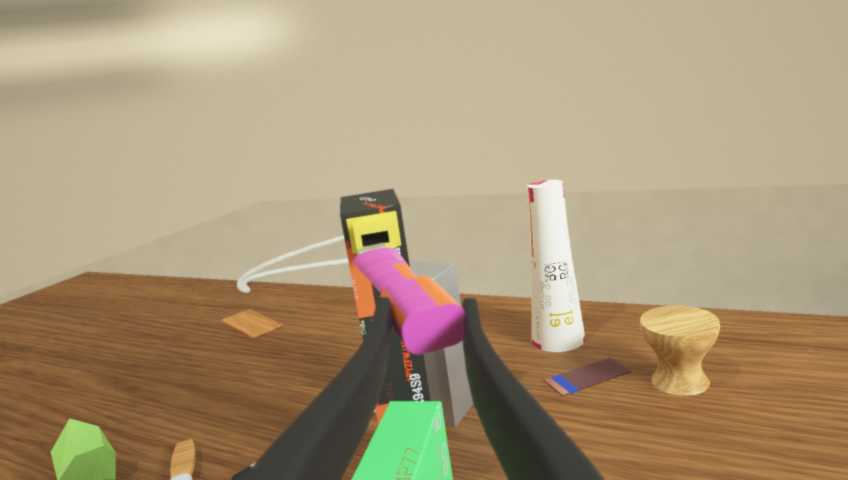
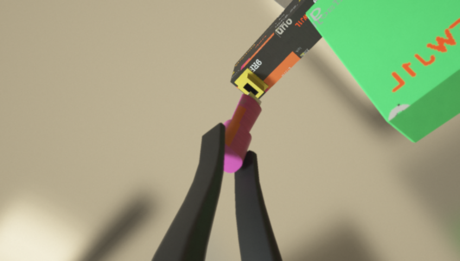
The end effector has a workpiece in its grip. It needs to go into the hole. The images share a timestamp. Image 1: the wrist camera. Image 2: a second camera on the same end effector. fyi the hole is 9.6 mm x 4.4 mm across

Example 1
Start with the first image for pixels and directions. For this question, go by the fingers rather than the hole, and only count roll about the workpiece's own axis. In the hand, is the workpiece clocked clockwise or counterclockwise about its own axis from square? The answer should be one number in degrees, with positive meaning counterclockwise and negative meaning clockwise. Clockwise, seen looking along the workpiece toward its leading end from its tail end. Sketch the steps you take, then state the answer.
Across its leading end, its midline runs from (357, 254) to (383, 248)
Square in the fingers, that would run from (357, 252) to (383, 250)
So it's rolled about 10° counterclockwise
So: 10

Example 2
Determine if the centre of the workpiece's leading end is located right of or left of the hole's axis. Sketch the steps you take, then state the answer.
Leading end at (370, 251), hole at (375, 238)
Gap along the axis ≈ 10.9 mm
Pushed straight in, it lands at (369, 242)
Its miss has a component of 6.6 px left
Scale that way ≈ 2.89 px/mm
Offset = 6.6 / 2.89 = 2.3 mm
So: Left

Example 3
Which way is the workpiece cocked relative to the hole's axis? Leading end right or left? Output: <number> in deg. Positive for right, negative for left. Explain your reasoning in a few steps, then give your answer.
Leading end at (370, 251)
50 mm back along its center line: (410, 299)
If it were straight, that would be at (379, 306)
The difference has a component of 32.4 px right
At about 4.01 px/mm, that's 32.4 / 4.01 = 8.1 mm
Its tail end leans asin(8.1 / 50) = 9° that way, so its leading end points left
So: -9
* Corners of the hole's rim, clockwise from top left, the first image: (360, 234), (388, 230), (389, 242), (362, 247)
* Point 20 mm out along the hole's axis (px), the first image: (378, 254)
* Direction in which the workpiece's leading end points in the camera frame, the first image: [-0.28, -0.22, 0.93]
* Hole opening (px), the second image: (250, 89)
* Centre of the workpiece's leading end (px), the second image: (253, 98)
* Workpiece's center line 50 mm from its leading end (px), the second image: (235, 134)
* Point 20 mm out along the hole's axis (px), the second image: (248, 104)
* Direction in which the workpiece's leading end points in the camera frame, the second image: [0.23, -0.41, 0.88]
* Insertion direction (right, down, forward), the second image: [0.11, -0.52, 0.85]
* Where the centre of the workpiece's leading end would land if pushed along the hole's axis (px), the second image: (254, 91)
